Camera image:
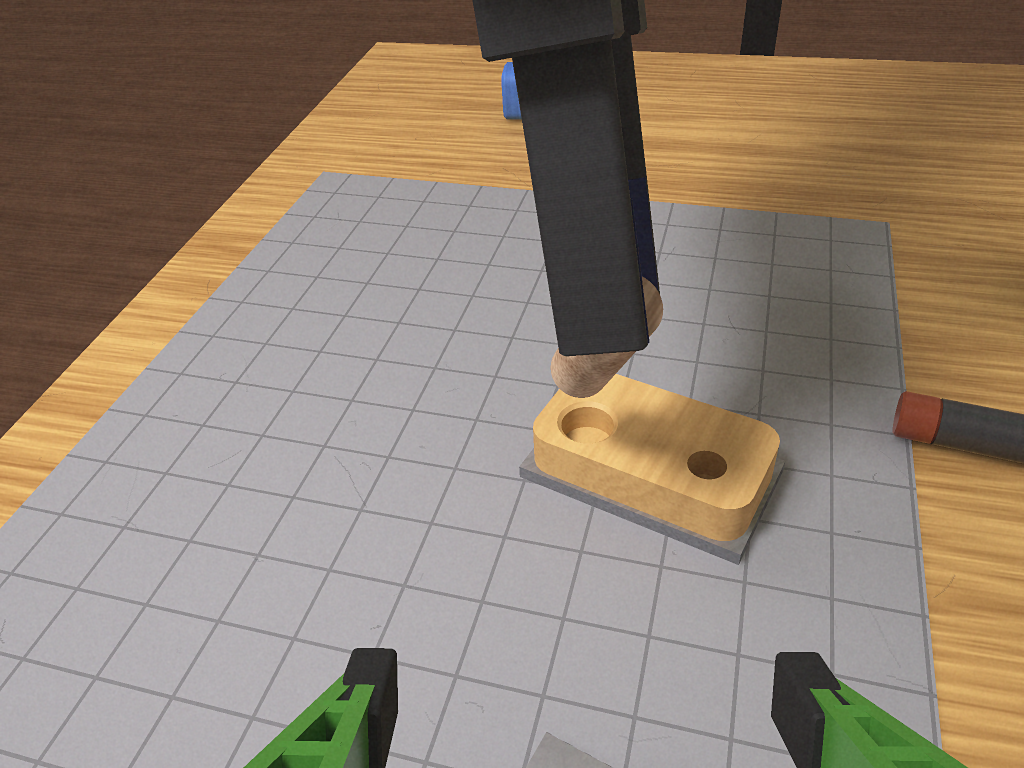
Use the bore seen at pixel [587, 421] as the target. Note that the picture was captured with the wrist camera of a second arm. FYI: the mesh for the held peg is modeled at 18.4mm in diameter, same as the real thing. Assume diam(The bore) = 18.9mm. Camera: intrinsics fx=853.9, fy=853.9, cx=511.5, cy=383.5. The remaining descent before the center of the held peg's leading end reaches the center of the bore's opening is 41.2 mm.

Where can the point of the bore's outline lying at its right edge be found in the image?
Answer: [613, 422]
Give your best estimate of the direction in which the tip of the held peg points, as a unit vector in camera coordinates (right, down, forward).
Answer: [-0.15, 0.28, 0.95]
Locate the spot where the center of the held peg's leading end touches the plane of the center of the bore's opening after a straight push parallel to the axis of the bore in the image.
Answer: [579, 461]
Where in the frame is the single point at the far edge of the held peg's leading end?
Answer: [583, 342]
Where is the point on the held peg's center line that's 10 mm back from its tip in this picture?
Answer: [587, 359]
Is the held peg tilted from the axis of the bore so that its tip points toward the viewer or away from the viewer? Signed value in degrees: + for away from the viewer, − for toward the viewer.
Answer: 31.8
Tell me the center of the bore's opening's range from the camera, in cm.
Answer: 30.8 cm
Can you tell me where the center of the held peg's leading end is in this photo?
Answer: [579, 369]
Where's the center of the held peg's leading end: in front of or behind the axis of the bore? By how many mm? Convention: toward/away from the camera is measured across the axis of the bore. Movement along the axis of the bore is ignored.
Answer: 19 mm in front
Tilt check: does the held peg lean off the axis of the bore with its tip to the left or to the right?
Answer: Left
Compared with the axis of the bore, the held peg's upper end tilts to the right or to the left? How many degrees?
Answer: 13.1 degrees right
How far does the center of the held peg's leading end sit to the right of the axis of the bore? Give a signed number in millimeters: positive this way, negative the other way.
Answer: -3
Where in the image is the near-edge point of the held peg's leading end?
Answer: [575, 397]
